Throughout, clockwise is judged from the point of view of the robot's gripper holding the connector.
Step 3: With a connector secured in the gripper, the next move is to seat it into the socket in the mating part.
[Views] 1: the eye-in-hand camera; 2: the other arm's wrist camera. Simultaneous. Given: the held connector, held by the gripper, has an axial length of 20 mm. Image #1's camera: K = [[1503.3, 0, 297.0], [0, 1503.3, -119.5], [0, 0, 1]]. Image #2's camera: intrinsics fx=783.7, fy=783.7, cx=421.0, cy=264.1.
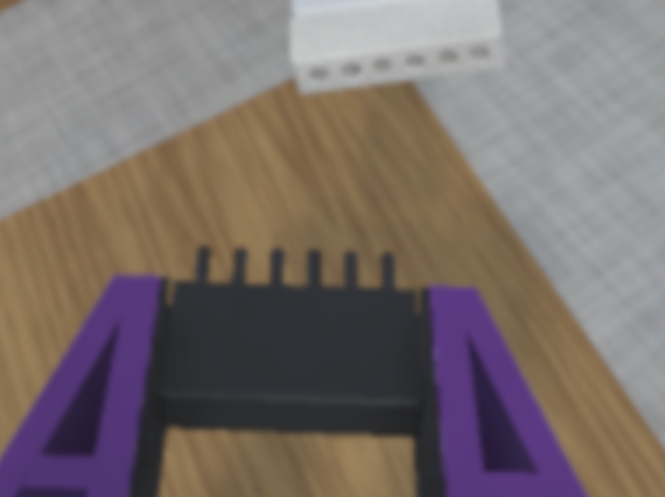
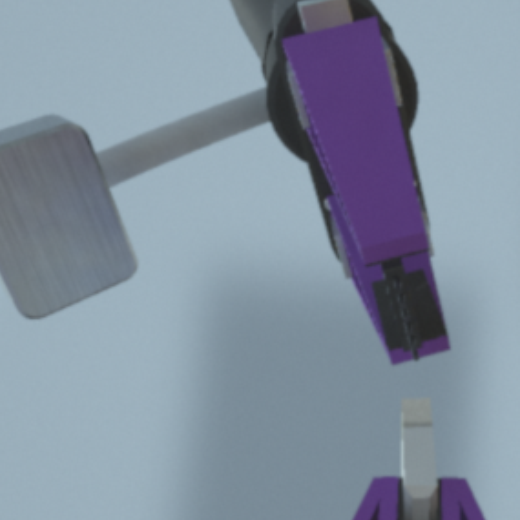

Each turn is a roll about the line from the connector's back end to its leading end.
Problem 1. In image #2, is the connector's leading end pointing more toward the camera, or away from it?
toward

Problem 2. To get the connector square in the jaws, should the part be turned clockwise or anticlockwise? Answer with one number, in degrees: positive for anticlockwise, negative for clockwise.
0
